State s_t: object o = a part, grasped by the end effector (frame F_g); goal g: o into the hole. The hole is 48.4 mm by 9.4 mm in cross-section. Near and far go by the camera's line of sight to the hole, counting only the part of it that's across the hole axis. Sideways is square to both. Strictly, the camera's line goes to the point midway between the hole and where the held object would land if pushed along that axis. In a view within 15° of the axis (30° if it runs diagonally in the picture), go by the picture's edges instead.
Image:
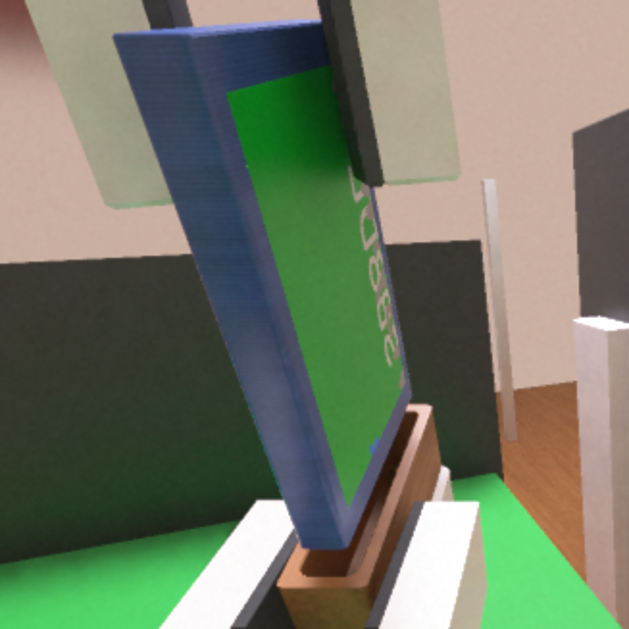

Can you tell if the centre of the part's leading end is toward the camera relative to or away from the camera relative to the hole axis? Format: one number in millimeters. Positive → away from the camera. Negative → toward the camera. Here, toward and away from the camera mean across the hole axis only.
-0.8
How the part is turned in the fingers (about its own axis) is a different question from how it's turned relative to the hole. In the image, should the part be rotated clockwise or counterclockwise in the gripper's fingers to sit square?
counterclockwise
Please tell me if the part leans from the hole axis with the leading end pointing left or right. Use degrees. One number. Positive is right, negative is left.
-0.1
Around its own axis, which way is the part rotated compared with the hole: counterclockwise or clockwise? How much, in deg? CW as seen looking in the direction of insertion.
0.0°
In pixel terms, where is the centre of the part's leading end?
(365, 459)
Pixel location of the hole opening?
(368, 479)
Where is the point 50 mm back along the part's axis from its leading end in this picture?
(290, 162)
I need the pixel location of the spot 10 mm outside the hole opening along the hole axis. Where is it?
(356, 436)
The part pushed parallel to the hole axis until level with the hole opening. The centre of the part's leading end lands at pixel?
(371, 481)
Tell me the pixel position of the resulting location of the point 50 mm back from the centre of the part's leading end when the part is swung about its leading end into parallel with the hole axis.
(289, 162)
